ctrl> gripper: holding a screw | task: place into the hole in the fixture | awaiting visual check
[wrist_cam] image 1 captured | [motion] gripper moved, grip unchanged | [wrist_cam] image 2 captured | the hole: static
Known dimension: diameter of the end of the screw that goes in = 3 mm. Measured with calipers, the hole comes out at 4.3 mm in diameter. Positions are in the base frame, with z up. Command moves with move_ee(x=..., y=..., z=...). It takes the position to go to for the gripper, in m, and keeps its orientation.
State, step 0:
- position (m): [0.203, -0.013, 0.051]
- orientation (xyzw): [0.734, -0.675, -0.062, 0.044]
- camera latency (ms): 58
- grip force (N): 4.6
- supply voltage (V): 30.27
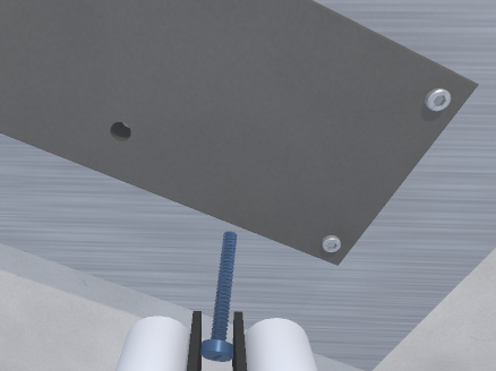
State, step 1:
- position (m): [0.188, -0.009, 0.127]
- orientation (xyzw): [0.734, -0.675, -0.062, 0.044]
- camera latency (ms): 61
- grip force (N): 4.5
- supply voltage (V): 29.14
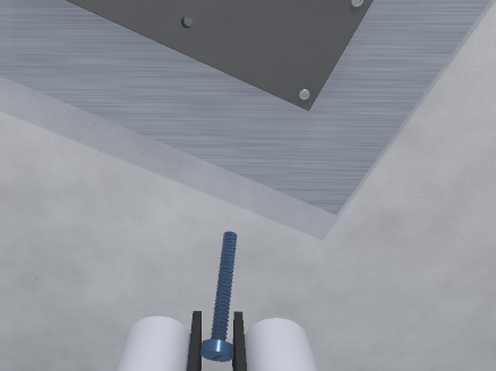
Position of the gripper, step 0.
[0.203, -0.013, 0.051]

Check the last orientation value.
[0.734, -0.675, -0.062, 0.044]

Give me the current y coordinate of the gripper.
-0.009 m
